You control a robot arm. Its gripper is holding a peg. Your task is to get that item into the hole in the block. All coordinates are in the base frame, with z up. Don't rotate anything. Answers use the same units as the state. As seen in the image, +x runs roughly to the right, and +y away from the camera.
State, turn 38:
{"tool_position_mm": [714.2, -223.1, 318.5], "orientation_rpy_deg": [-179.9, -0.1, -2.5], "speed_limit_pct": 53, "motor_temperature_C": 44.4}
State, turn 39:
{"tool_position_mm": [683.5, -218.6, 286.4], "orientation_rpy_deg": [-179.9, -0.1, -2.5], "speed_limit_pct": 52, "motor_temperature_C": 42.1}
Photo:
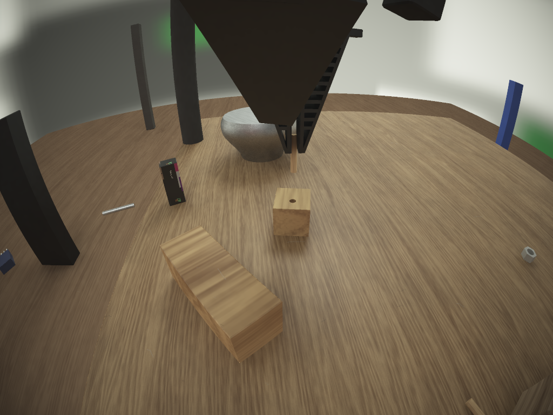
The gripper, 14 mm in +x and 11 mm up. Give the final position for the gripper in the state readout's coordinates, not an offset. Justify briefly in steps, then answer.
Now at [683.5, -218.6, 286.4]
Move by [14.0, 0.0, 11.0]
x: 683.5 + 14.0 = 697.5
y: -218.6 + 0.0 = -218.6
z: 286.4 + 11.0 = 297.4
Answer: [697.5, -218.6, 297.4]

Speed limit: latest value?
52%
